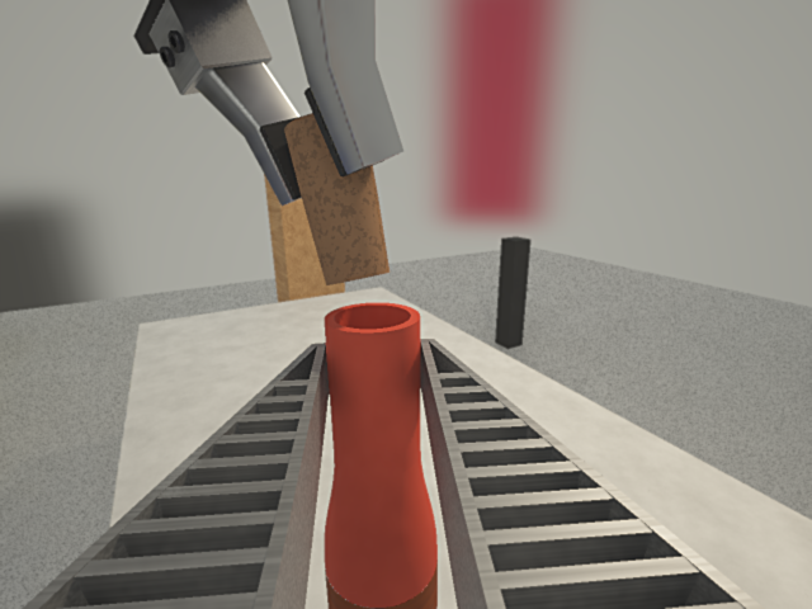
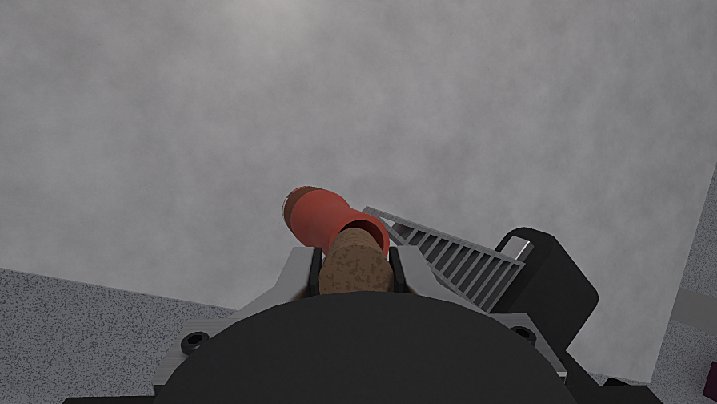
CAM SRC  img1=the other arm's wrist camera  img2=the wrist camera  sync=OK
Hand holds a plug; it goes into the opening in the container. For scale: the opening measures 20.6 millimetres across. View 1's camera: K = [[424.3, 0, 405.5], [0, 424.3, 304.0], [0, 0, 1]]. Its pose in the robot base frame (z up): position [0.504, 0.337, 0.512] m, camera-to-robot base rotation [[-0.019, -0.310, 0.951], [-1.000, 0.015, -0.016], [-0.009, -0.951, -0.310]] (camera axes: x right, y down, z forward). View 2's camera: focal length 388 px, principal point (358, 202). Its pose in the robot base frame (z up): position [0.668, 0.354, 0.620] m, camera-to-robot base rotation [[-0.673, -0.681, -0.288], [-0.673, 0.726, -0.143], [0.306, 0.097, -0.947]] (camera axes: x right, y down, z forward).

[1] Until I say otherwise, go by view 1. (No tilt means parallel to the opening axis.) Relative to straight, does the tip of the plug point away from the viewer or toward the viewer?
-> toward

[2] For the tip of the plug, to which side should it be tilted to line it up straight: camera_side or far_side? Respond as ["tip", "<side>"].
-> ["tip", "far_side"]

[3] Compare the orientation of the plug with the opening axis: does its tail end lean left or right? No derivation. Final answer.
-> left

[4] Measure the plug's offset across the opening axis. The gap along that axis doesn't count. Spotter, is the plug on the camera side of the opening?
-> No

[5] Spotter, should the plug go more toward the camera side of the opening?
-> Yes
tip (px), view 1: (358, 278)
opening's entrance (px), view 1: (372, 316)
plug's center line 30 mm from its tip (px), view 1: (333, 166)
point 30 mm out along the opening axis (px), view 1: (368, 200)
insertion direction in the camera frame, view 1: [0.01, 0.96, 0.29]
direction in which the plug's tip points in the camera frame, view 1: [0.20, 0.97, 0.10]
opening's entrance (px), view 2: (359, 245)
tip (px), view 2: (354, 250)
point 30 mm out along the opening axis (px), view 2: (386, 262)
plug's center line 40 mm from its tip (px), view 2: (356, 282)
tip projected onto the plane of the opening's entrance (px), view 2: (347, 245)
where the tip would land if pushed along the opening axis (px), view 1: (359, 312)

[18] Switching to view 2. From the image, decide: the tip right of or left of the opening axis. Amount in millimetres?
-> left, 5.2 mm

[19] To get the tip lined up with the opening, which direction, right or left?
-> right
